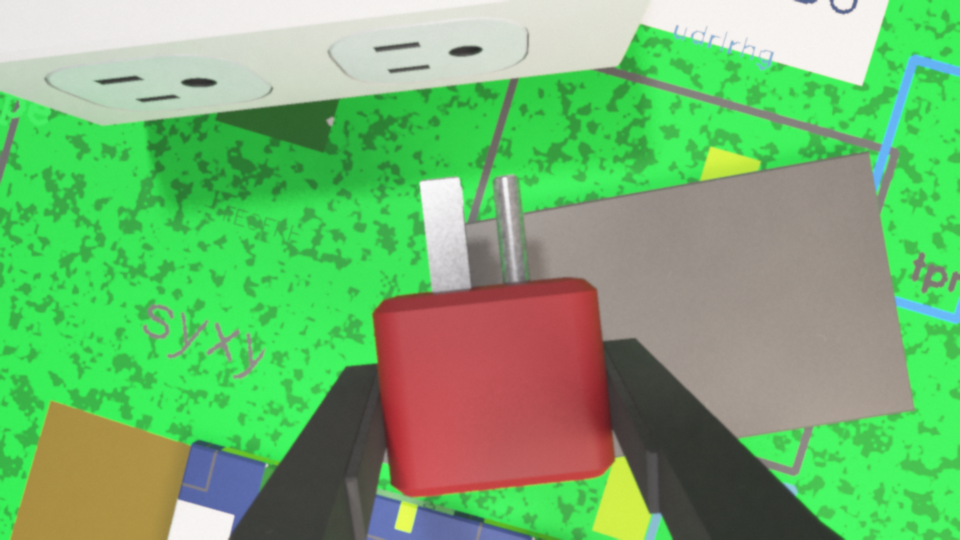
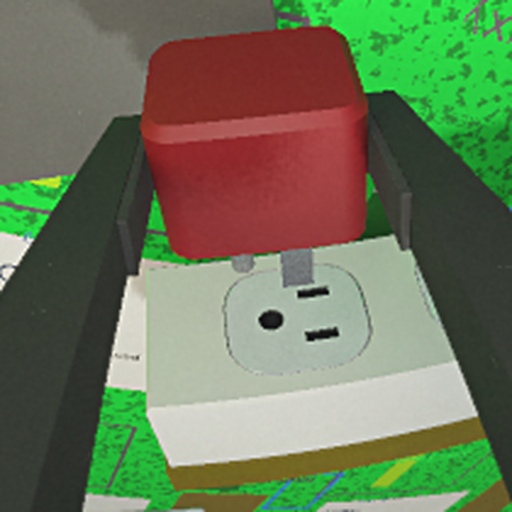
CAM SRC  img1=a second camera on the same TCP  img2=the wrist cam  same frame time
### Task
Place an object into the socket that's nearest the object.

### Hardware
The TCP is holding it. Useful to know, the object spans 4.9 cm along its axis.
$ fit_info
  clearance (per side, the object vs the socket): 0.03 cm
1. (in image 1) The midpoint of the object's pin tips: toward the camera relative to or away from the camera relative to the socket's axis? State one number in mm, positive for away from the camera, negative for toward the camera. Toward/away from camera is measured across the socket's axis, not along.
-1.5
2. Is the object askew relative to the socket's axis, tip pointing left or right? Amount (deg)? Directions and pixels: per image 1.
left, 0.4°
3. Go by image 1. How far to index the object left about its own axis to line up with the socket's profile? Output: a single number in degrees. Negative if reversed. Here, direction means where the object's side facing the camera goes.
+3.0
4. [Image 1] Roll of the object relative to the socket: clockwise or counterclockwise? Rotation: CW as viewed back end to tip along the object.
clockwise
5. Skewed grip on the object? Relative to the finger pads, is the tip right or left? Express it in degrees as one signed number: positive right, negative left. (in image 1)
-0.6
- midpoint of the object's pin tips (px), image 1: (471, 180)
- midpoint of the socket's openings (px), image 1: (432, 55)
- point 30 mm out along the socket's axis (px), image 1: (449, 226)
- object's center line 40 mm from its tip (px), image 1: (496, 410)
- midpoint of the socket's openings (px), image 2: (296, 316)
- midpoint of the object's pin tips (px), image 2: (271, 263)
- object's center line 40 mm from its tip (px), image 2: (254, 116)
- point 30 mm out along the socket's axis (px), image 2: (290, 233)
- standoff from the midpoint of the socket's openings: 22.6 mm
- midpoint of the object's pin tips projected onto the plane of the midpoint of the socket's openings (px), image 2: (277, 322)
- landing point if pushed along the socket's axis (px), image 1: (458, 50)
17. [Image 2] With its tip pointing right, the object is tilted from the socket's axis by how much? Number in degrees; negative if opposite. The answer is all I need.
+0.4
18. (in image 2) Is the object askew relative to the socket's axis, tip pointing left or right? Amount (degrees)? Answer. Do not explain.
right, 0.4°
